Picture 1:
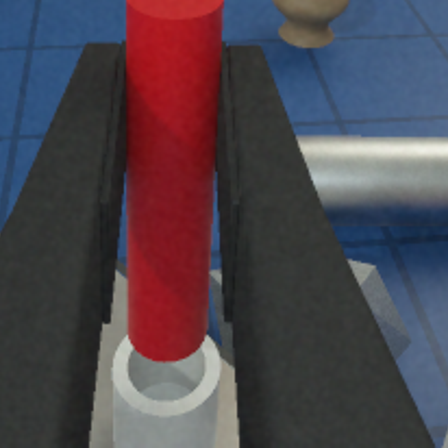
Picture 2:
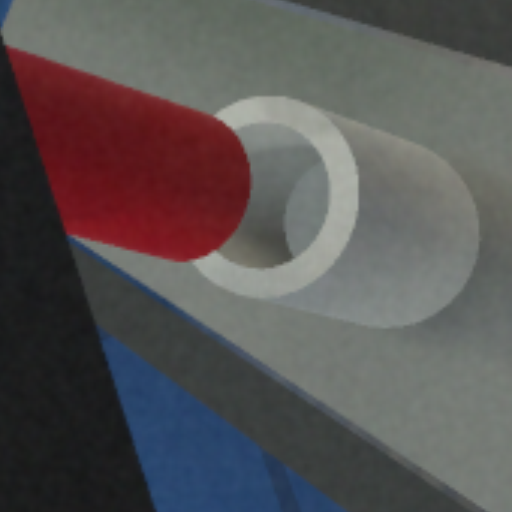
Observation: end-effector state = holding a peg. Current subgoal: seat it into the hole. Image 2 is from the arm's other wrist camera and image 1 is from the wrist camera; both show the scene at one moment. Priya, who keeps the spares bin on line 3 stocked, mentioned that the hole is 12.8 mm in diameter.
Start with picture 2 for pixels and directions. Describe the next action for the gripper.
Shift the peg 1.1 mm up in the image and 0.7 mm farther from the camera. Then push it straight in.
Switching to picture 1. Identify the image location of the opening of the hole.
(166, 364)
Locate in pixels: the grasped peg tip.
(167, 326)
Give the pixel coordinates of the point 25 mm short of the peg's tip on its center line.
(170, 201)
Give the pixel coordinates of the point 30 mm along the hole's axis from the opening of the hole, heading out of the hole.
(170, 222)
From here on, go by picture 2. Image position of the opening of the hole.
(258, 194)
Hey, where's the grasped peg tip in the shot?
(181, 185)
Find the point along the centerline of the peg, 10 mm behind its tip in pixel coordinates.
(95, 159)
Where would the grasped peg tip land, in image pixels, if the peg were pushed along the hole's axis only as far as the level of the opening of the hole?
(262, 209)
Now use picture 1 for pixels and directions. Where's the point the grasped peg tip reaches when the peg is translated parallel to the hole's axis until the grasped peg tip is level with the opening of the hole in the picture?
(166, 372)
